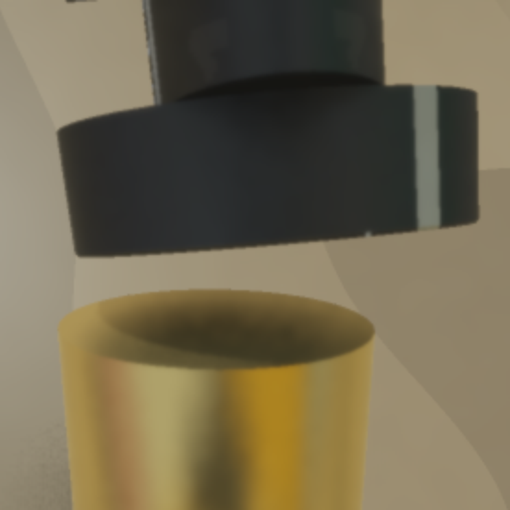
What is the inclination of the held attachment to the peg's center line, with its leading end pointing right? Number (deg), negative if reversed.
+6
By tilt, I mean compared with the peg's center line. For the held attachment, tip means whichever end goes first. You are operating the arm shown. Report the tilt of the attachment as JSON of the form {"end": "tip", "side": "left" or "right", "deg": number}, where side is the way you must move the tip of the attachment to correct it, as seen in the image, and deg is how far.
{"end": "tip", "side": "left", "deg": 6}
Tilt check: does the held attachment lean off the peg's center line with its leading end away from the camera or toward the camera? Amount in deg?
Toward, 8°
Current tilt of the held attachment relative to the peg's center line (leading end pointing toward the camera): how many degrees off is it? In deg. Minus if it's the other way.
+8
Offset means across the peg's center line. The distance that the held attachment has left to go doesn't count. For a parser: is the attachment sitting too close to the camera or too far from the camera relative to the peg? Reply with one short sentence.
It is too far from the camera.
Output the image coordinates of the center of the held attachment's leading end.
(276, 239)
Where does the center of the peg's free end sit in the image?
(218, 323)
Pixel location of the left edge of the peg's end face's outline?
(60, 320)
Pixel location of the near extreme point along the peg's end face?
(212, 369)
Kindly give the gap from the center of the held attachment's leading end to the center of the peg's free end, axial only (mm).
5.8 mm
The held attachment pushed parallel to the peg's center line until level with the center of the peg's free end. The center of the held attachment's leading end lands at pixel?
(275, 306)
